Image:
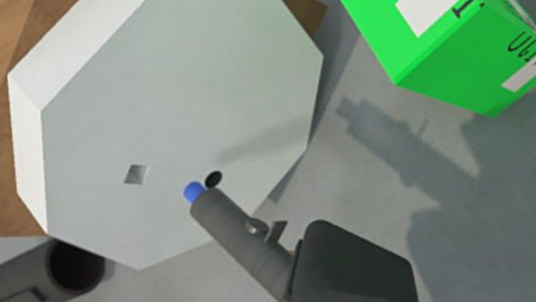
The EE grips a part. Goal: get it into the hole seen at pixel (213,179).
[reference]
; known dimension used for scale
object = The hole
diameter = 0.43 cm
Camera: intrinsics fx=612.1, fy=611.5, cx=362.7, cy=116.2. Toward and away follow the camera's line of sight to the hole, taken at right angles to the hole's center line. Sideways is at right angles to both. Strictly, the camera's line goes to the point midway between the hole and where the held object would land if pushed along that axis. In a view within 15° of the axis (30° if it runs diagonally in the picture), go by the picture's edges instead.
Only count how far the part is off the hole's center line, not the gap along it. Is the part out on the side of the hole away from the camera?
No
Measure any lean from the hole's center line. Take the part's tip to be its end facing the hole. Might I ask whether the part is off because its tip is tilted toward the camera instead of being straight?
Yes
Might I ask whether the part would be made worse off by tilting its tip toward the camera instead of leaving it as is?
Yes
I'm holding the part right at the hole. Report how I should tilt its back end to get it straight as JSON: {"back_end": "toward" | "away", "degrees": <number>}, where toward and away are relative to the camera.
{"back_end": "toward", "degrees": 3}
